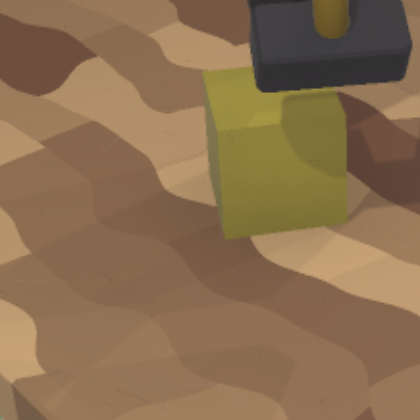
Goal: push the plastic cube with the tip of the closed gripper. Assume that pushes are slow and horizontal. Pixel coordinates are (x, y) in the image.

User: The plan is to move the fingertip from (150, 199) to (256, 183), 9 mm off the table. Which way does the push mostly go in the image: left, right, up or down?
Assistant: right

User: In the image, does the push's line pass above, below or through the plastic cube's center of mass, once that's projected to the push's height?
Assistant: Through it

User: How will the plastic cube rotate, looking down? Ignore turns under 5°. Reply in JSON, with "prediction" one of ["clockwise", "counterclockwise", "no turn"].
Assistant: {"prediction": "no turn"}
